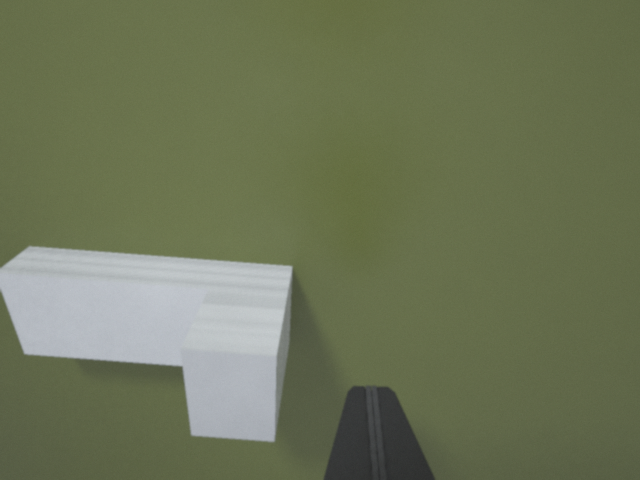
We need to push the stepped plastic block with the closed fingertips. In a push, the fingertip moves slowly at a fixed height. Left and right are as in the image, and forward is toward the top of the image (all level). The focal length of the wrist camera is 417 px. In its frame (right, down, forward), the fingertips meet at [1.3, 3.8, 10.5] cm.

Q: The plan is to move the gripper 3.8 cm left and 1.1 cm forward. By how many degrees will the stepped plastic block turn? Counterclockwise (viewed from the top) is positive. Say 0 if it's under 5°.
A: 9

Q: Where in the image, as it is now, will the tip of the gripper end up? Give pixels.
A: [217, 356]

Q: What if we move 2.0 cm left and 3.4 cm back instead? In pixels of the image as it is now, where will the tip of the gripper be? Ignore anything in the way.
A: [296, 471]

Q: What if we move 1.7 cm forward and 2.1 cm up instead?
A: [383, 417]
